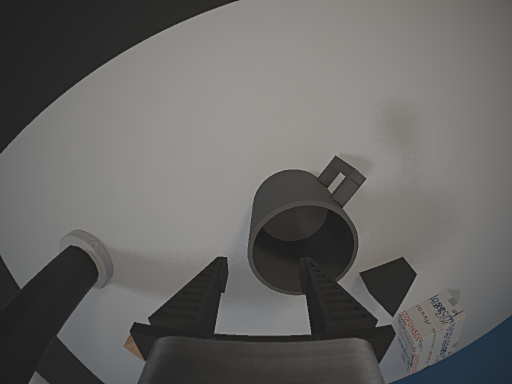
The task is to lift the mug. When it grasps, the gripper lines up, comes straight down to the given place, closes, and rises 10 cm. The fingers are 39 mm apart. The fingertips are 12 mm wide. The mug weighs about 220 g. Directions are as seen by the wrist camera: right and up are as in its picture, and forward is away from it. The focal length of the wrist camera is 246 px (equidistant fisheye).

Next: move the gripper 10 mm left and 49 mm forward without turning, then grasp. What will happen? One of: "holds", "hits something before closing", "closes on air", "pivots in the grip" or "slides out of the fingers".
holds
